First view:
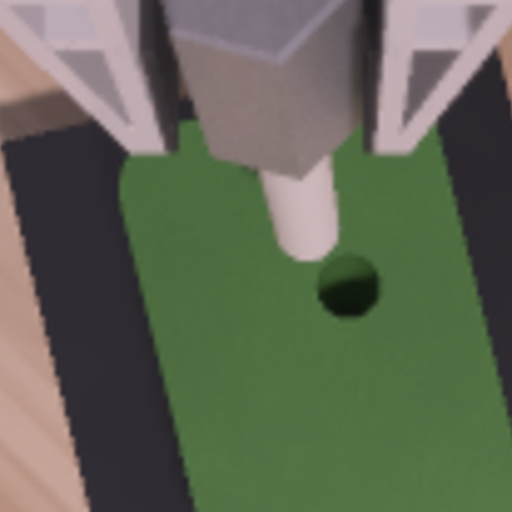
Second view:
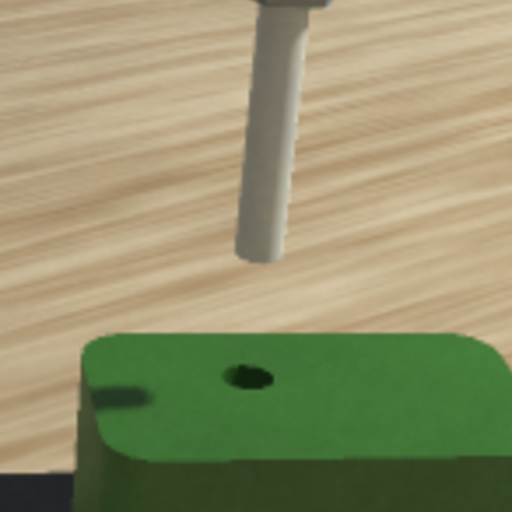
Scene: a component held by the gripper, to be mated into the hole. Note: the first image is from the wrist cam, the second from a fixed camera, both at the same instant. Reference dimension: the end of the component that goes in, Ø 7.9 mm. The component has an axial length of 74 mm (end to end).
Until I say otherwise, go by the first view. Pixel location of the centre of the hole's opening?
(348, 286)
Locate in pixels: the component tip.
(307, 228)
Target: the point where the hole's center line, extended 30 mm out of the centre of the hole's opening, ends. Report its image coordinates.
(351, 218)
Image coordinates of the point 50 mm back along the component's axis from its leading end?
(274, 67)
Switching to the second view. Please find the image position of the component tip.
(258, 252)
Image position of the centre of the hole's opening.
(247, 377)
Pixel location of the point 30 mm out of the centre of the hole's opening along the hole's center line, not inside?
(263, 213)
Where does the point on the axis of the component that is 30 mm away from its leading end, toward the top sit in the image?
(276, 79)
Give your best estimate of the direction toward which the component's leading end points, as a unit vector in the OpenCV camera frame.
[-0.09, 0.89, 0.44]
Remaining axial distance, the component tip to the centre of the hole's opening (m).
0.0253 m
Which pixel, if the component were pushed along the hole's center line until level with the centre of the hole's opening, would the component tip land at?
(244, 391)
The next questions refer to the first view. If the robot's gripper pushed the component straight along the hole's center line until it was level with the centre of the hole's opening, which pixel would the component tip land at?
(309, 285)
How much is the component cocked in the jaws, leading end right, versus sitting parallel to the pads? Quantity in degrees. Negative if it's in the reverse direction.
3
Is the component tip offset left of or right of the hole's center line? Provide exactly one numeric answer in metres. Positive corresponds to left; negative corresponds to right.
0.0054
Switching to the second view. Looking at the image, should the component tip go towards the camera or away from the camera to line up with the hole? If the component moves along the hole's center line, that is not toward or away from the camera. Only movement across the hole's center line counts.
away
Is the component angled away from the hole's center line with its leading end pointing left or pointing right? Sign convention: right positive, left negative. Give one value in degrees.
0
